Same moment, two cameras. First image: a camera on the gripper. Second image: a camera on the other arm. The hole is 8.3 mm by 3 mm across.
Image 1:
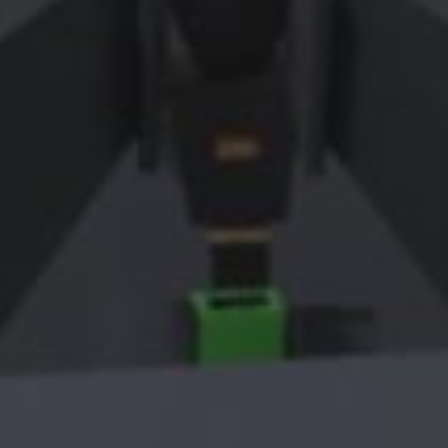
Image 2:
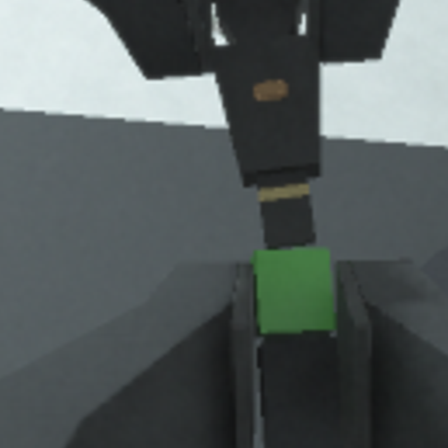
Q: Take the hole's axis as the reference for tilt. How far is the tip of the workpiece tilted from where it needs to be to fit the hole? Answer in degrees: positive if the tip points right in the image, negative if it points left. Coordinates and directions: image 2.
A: +3°
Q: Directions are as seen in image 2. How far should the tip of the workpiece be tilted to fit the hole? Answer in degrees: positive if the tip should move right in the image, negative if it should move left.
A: -3°
